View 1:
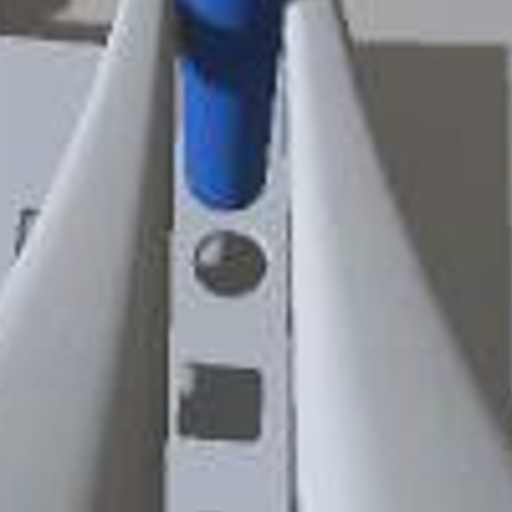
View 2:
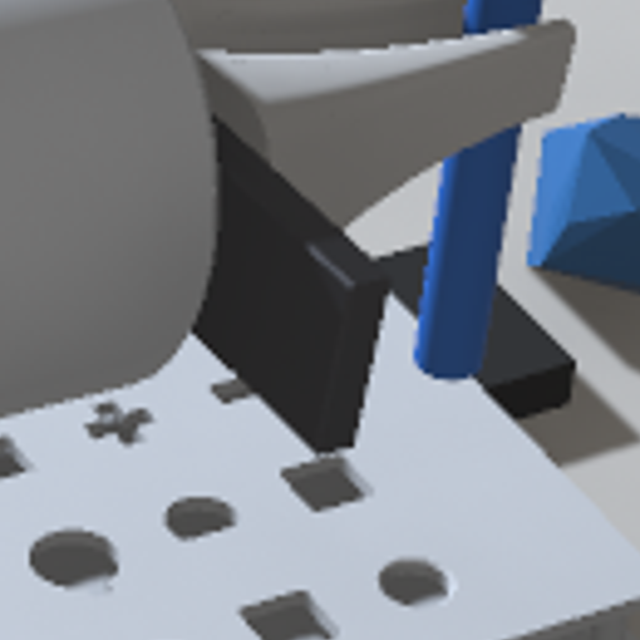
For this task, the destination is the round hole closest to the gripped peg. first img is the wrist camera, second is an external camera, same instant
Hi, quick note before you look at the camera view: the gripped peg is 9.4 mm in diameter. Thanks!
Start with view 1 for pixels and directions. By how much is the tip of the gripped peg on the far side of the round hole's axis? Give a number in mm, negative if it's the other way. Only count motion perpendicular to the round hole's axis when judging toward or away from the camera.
+0.5
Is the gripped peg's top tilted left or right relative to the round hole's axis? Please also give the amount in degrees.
Right, 1 degree
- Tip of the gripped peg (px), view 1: (225,176)
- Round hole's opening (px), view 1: (232,262)
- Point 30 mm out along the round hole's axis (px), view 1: (231,200)
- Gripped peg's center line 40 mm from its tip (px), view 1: (230,41)
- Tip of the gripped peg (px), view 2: (448,359)
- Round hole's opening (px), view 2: (416,582)
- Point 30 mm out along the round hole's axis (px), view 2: (440,412)
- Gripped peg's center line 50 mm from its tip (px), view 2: (498,42)
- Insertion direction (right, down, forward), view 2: [-0.02, 0.71, 0.71]
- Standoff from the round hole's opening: 38.3 mm
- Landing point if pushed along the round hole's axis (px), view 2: (416,579)
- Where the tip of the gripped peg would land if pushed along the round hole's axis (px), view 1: (228,259)
